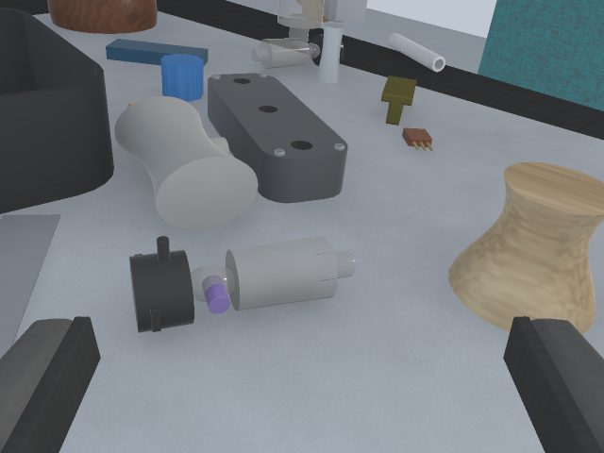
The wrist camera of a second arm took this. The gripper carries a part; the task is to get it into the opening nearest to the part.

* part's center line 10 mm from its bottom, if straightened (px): (300, 18)
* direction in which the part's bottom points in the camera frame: [-0.09, 0.84, 0.54]
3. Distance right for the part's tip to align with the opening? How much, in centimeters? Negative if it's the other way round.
-1.10
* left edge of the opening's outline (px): (258, 108)
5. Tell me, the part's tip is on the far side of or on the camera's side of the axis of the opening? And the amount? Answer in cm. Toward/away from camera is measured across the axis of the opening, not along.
0.19 cm to the far side
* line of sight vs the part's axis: 76.2 degrees
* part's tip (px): (298, 43)
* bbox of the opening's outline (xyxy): [258, 105, 277, 112]
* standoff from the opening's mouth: 2.95 cm
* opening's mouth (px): (268, 109)
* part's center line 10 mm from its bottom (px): (300, 18)
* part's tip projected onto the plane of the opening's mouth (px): (292, 109)
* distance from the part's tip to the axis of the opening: 1.12 cm
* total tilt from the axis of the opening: 0.0 degrees
